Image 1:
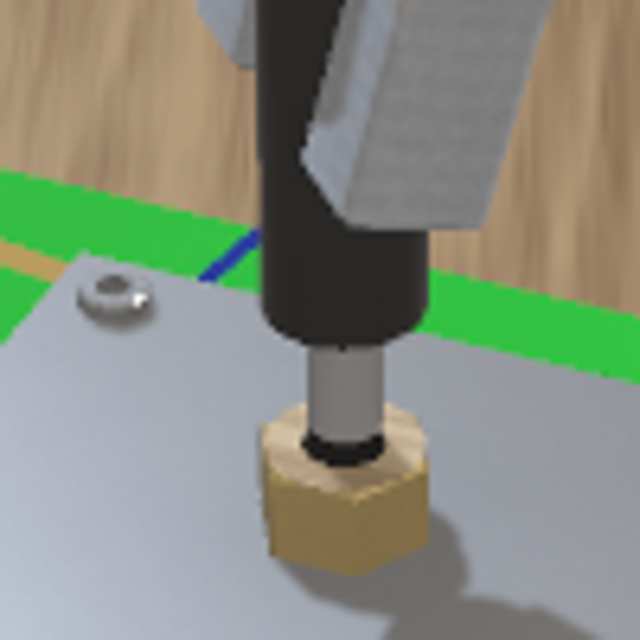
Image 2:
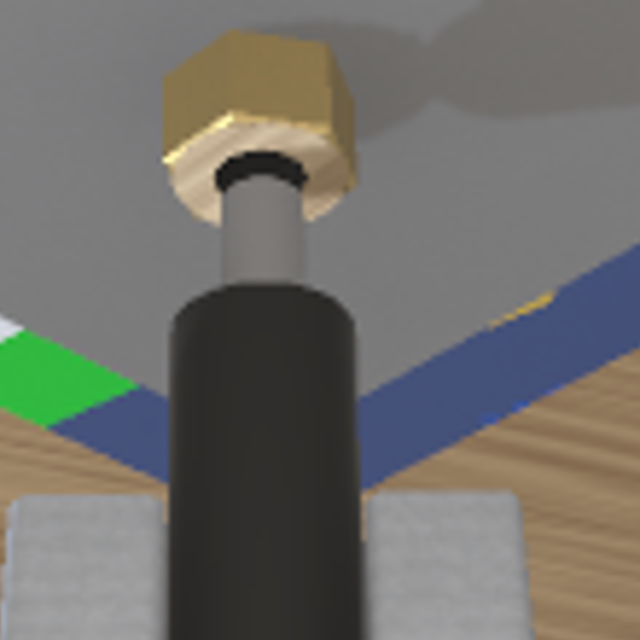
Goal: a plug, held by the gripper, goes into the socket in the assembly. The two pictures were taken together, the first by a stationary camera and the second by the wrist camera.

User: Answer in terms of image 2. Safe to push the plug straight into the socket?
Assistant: Yes. It's lined up and straight, so push it straight in.
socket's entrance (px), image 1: (344, 443)
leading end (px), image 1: (345, 429)
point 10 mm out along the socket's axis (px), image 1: (343, 328)
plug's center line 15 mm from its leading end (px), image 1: (344, 255)
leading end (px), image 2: (261, 192)
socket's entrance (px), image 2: (260, 177)
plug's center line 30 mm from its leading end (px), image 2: (265, 598)
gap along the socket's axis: 1.2 mm
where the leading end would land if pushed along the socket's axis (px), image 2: (261, 177)
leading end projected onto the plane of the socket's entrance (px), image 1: (345, 444)
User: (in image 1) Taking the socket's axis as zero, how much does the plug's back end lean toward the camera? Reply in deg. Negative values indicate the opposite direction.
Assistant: 0
